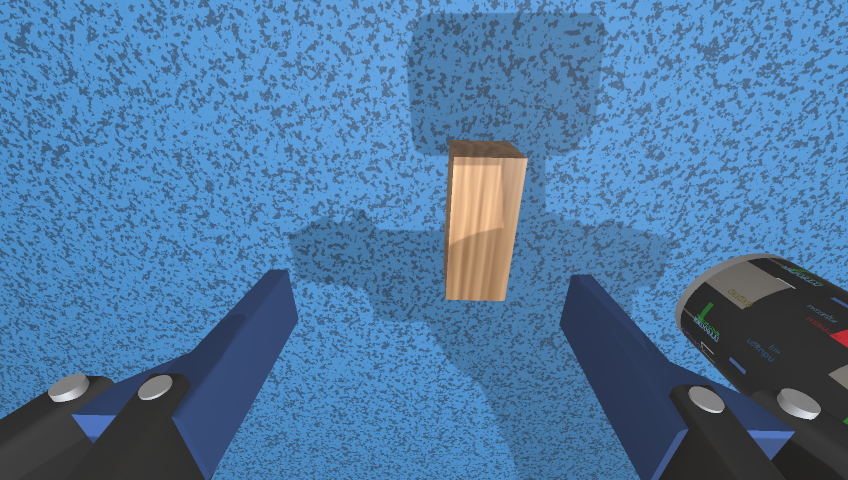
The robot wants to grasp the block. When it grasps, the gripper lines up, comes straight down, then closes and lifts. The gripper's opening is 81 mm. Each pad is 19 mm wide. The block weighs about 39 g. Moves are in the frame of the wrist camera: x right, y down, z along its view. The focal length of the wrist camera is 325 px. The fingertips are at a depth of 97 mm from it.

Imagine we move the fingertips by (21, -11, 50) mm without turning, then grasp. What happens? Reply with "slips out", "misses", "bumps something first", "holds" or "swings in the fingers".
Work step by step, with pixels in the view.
Open fingertips: (384, 253) and (563, 255)
Their height above the table: 29 mm
Way in: clear.
The fingers overlap it by 6 mm from their tips.
Width at the pads: 27 mm
Once gripped, the pads press on it head-on.
Weight: about 39 g
Center of mass: (476, 220), 12 mm horizontally from the middle of where it's gripped
The pads can hold that.
Answer: holds

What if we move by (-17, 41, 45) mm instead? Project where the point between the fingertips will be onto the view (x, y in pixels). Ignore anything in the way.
(386, 374)

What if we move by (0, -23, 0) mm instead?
(427, 220)

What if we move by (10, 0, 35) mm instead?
(451, 282)

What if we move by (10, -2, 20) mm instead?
(455, 282)
